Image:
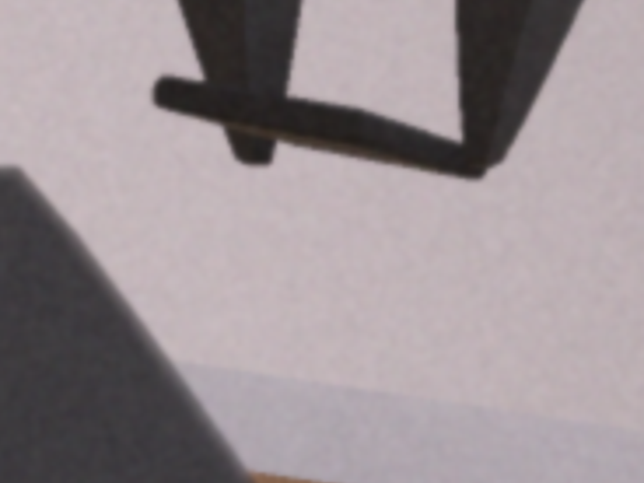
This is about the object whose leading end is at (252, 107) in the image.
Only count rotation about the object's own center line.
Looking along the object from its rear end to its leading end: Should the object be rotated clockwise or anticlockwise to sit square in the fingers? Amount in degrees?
10° clockwise
